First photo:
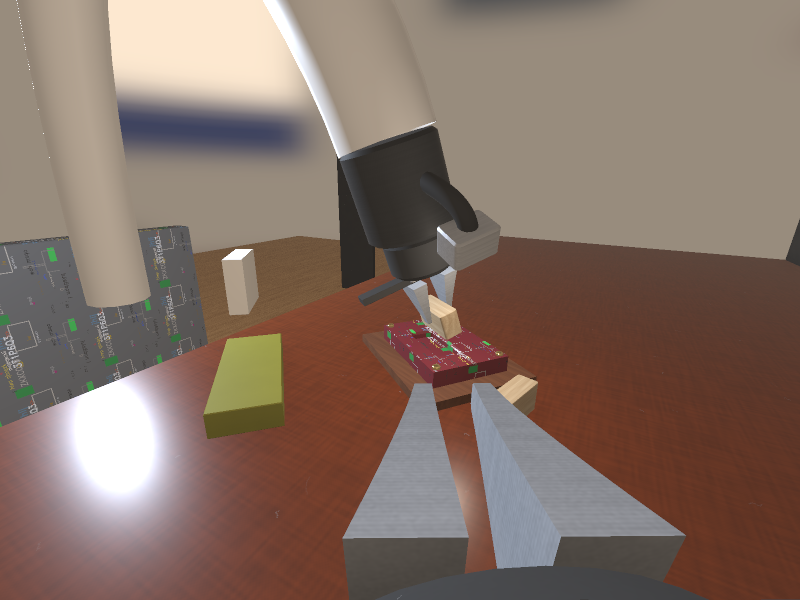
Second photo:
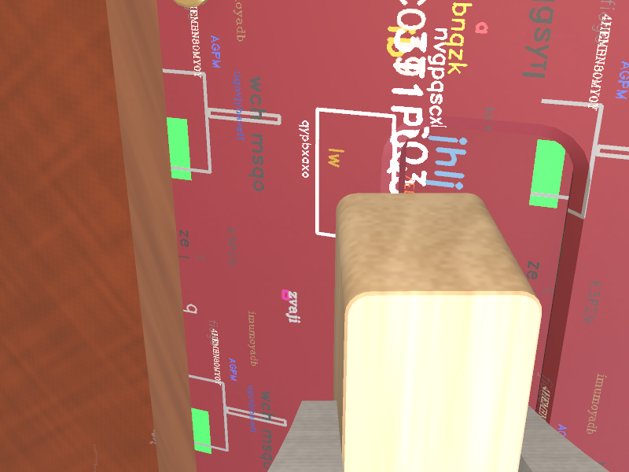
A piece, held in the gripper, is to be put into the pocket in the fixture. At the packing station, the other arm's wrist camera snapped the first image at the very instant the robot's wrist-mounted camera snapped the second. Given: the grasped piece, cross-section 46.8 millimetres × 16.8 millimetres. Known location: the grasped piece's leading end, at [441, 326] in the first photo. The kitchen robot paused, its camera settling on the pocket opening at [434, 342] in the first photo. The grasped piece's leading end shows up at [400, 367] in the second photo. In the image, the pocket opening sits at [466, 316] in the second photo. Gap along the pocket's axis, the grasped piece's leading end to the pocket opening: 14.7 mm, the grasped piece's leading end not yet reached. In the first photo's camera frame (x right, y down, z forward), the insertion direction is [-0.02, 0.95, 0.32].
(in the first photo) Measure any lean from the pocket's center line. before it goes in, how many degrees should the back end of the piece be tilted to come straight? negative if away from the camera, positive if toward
-10°

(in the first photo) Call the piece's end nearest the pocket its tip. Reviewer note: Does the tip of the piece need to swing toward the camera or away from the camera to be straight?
The tip needs to swing 10° toward the camera.

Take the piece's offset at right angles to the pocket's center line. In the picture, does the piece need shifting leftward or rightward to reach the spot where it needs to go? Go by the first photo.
It needs shifting leftward.

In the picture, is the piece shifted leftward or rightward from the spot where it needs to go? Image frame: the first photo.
It's shifted rightward.

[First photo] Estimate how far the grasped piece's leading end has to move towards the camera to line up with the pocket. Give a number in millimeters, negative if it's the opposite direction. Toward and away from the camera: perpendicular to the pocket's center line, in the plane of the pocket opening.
3.3

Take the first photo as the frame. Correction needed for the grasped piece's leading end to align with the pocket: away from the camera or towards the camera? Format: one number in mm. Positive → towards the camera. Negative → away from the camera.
3.3

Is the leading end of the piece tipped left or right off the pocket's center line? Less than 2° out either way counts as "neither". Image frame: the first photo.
right

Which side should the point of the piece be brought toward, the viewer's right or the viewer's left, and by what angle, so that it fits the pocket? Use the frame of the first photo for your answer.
The viewer's left, 16°

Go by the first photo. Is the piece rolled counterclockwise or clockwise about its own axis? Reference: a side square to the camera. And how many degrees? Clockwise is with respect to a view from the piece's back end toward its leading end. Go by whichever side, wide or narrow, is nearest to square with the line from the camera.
counterclockwise, 22°
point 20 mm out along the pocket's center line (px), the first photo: [435, 322]
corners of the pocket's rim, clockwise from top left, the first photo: [411, 333], [432, 330], [460, 351], [438, 356]
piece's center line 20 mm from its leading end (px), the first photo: [435, 307]
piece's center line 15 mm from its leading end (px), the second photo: [417, 449]
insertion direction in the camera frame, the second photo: [0.32, -0.40, 0.86]
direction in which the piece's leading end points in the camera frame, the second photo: [-0.01, -0.42, 0.91]
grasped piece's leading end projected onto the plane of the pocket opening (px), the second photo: [423, 310]
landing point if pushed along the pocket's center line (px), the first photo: [440, 341]
